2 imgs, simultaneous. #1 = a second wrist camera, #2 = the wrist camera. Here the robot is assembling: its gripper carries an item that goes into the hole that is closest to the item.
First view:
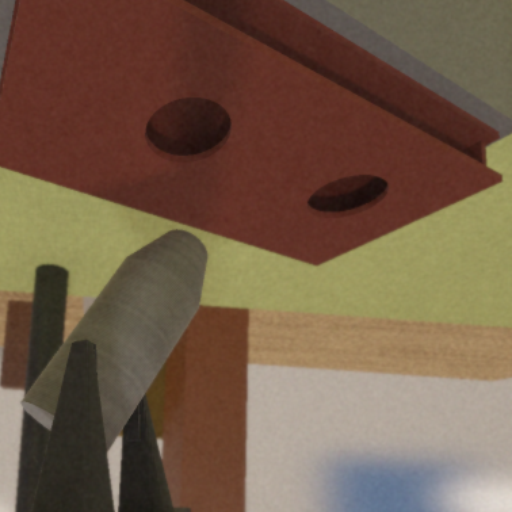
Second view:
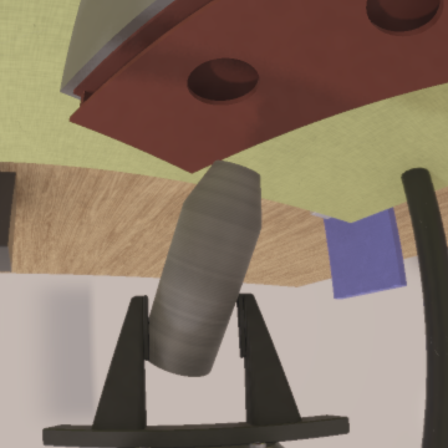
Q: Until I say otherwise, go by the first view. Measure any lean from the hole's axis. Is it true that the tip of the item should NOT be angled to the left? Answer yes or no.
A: no
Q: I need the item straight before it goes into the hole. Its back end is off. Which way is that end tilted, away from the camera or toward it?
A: Toward the camera.
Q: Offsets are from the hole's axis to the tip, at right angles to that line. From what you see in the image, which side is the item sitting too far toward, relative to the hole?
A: The right
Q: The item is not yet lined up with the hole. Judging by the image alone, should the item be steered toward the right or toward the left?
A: Toward the left
